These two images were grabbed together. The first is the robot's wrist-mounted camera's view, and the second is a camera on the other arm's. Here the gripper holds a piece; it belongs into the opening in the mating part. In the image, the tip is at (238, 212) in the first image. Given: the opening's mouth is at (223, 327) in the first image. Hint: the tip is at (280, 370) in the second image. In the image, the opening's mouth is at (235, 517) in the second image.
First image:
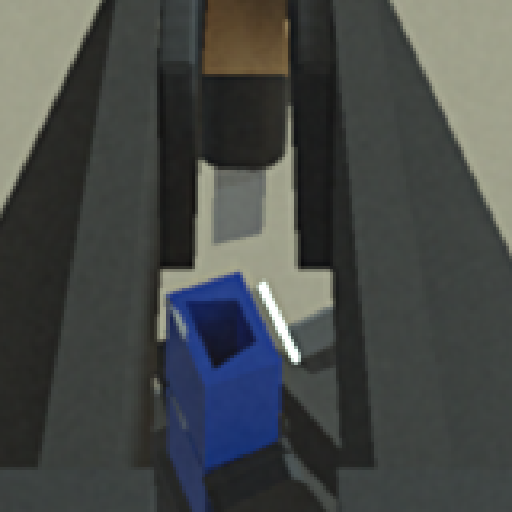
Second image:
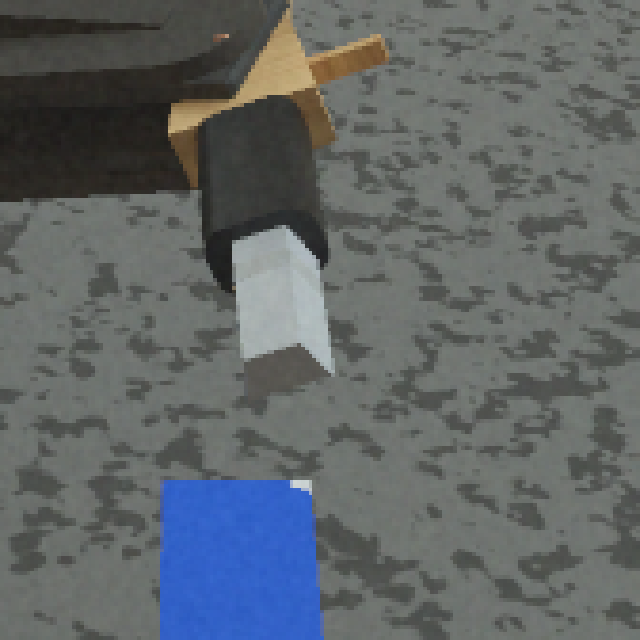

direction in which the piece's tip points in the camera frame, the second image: [0.09, 0.54, -0.83]
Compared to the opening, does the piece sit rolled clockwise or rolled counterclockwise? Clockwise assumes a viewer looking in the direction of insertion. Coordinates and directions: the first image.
clockwise
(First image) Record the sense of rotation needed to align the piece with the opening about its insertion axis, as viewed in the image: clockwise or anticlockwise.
anticlockwise
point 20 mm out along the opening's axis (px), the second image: (228, 316)
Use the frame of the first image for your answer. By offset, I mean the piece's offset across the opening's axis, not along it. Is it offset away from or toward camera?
Away
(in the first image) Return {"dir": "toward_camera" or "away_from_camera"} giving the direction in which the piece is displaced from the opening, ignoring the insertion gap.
{"dir": "away_from_camera"}
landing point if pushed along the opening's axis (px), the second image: (288, 489)
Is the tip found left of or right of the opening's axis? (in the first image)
right
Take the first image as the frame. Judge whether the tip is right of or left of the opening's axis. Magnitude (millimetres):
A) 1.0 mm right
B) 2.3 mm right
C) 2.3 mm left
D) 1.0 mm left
A
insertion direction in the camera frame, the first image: [-0.02, 0.63, 0.78]
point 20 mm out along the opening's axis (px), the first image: (225, 193)
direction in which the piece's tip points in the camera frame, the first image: [-0.02, 0.60, 0.80]
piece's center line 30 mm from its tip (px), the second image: (252, 127)
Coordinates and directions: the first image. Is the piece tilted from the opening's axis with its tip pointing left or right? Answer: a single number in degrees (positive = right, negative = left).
0
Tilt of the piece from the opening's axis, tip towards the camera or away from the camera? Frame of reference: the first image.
away
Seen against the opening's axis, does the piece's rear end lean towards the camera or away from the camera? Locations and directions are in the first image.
towards
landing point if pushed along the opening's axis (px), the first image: (236, 286)
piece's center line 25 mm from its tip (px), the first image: (244, 30)
